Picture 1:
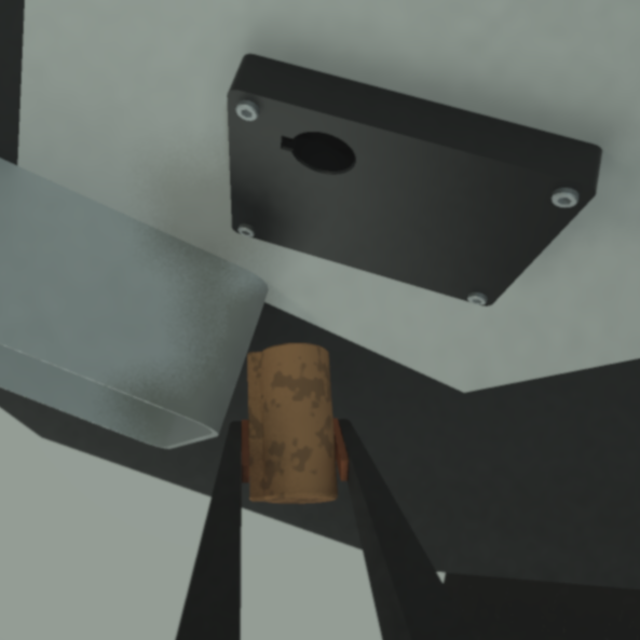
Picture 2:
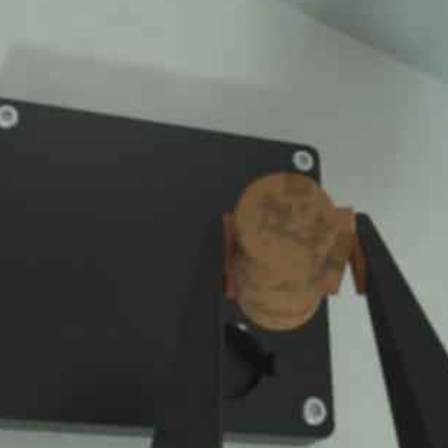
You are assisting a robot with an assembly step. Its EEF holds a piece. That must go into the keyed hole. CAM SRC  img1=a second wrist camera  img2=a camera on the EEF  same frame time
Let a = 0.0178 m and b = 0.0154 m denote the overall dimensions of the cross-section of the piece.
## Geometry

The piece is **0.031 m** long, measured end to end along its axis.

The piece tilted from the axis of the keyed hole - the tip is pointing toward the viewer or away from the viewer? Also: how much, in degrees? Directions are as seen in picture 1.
2 degrees away
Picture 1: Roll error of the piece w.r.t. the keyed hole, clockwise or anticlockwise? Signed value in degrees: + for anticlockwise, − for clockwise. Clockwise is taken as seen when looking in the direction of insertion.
1
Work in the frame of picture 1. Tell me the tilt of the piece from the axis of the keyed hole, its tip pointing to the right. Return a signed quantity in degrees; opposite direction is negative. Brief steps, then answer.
Tip at (293, 353)
30 mm back along its center line: (299, 494)
If it were straight, that would be at (251, 487)
The difference has a component of 48.6 px to the right
At about 4.94 px/mm, that's 48.6 / 4.94 = 9.8 mm
Its rear end leans asin(9.8 / 30) = 19° that way, so its tip points to the left
So: -19
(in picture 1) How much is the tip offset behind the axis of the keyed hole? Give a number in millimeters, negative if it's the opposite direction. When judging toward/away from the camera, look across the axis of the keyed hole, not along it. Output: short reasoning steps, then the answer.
Picture 1: tip at (293, 353), keyed hole at (322, 153)
Picture 2: tip at (278, 286), keyed hole at (228, 359)
Let g be the gap along the axis, d the offset away from picture 1's camera, and s the offset to the right in picture 1
s ≈ 8.1 mm
In picture 1 it looks 42.6 mm out along the axis: 0.82 g + 0.57 d - 0.02 s = 42.6
In picture 2 it looks -4.7 mm across the axis (down is positive): -0.75 d - 0.66 s = -4.7
Solving: g = 52.7 mm, d = -0.9 mm
So: -0.9
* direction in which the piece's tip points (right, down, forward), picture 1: [-0.02, -0.92, 0.38]
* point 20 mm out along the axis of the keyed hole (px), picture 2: (259, 336)
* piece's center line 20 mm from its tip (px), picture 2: (282, 246)
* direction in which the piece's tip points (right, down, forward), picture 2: [0.01, 0.54, 0.84]
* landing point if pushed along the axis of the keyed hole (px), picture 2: (194, 358)
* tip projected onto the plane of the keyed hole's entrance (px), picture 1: (354, 161)
